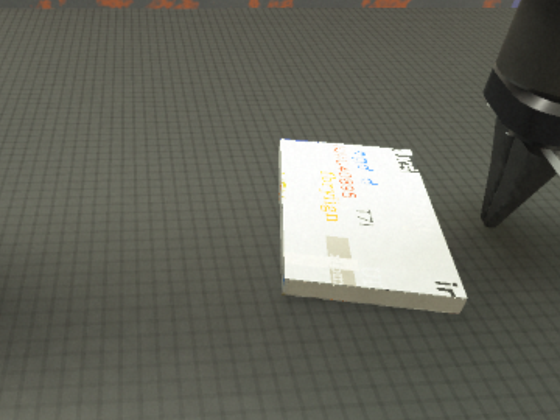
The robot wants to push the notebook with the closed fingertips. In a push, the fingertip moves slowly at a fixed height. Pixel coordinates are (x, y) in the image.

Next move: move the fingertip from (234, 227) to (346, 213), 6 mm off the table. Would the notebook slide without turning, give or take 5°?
Yes.

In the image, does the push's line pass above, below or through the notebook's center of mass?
Through it

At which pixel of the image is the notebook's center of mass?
(355, 211)

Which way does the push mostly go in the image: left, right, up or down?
right
